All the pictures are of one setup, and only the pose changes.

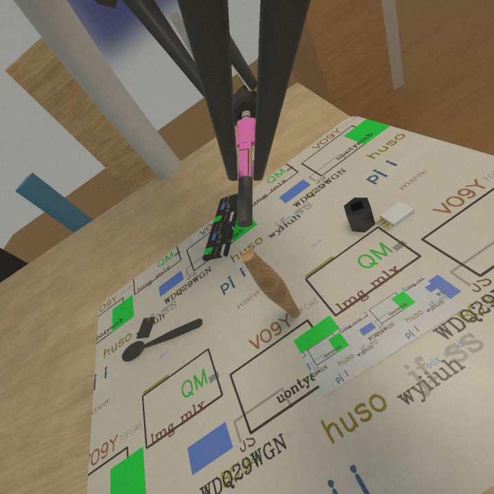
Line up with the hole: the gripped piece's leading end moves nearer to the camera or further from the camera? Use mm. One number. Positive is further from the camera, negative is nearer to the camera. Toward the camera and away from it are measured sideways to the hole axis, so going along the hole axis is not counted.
4.1

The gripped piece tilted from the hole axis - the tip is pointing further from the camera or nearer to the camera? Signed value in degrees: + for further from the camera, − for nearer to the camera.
-2

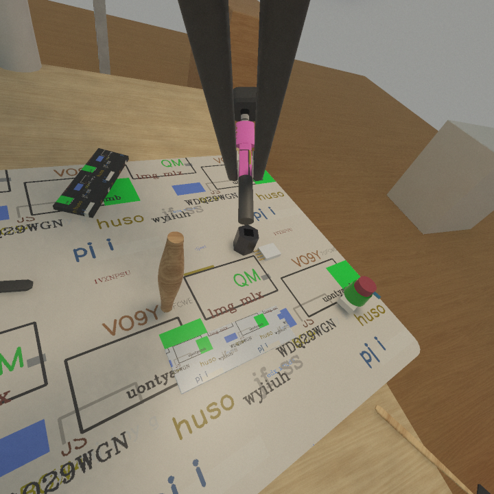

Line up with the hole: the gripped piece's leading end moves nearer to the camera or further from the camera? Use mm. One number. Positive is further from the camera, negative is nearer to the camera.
0.4

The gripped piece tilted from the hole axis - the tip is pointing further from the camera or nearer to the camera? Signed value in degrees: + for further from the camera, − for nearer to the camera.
0

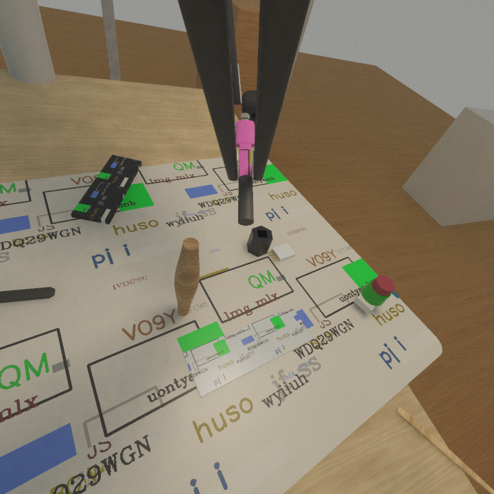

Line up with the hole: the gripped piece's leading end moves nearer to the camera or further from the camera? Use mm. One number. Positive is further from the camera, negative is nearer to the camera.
1.9

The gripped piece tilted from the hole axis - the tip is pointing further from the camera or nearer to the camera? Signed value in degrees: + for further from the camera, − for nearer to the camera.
0

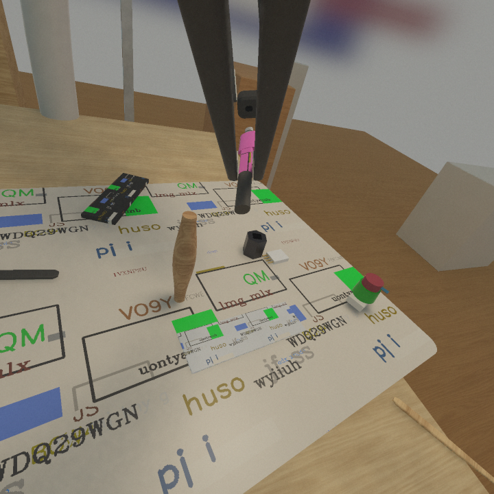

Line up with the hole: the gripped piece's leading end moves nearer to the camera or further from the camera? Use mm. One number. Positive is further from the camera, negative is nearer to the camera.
3.7

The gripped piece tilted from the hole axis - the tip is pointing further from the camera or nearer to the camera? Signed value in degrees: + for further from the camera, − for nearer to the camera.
1

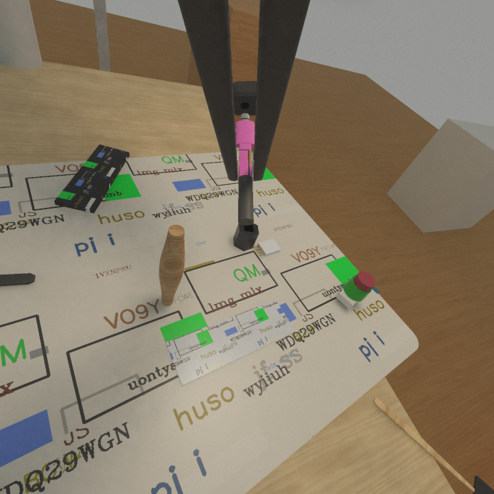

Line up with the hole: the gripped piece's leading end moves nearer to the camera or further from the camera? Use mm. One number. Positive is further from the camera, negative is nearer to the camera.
0.0

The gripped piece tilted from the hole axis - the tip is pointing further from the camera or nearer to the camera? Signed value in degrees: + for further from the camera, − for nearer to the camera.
0

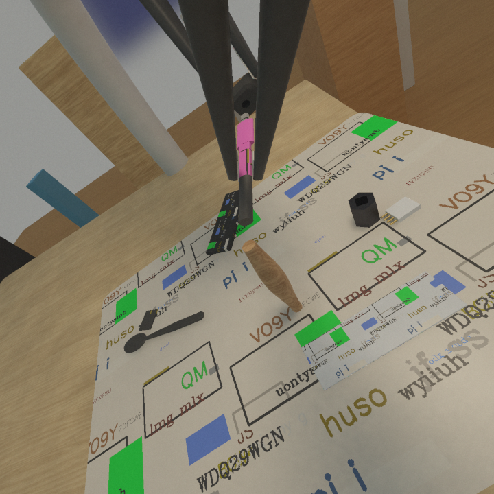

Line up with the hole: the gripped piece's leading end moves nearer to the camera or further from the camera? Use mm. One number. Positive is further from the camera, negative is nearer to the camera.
-3.0

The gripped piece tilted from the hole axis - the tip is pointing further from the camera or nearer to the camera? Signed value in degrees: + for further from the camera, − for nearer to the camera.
0

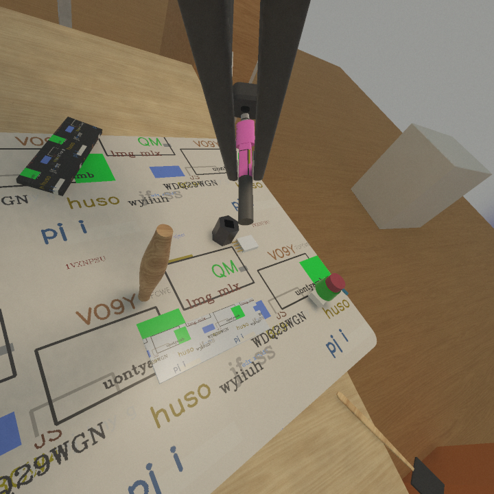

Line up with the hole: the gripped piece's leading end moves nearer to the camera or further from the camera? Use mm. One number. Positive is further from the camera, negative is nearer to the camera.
-1.6

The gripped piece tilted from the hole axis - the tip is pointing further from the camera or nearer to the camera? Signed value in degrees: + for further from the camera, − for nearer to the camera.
4

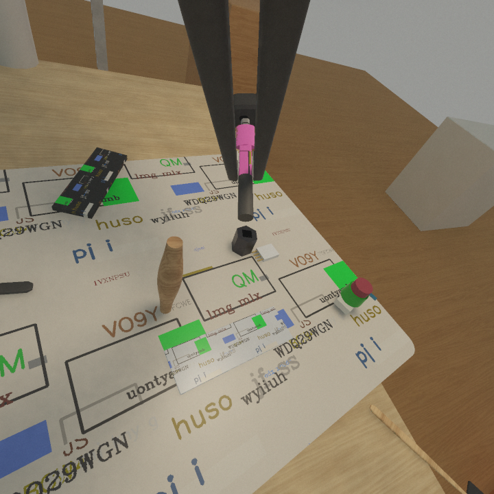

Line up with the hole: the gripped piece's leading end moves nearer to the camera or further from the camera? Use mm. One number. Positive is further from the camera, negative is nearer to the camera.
0.3

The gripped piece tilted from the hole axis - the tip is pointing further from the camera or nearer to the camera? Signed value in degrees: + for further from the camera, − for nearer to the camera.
5
